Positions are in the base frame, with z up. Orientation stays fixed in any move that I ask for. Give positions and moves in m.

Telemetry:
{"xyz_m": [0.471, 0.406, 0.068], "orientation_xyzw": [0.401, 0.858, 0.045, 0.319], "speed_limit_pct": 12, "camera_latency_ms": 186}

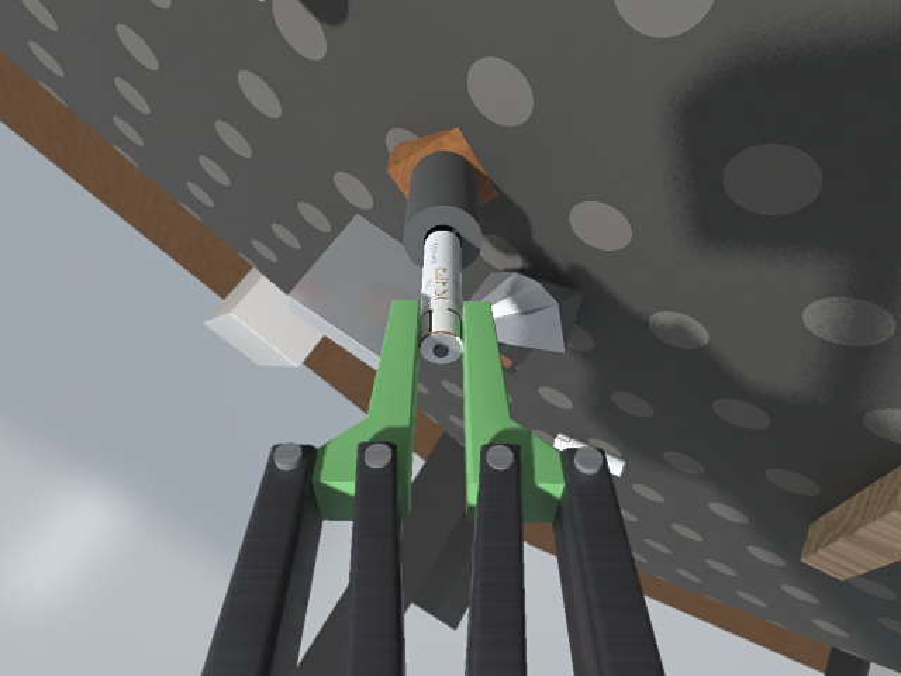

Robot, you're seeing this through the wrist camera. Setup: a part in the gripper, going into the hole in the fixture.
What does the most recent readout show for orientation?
[0.401, 0.858, 0.045, 0.319]

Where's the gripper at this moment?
[0.471, 0.406, 0.068]

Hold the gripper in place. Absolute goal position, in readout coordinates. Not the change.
[0.471, 0.406, 0.068]
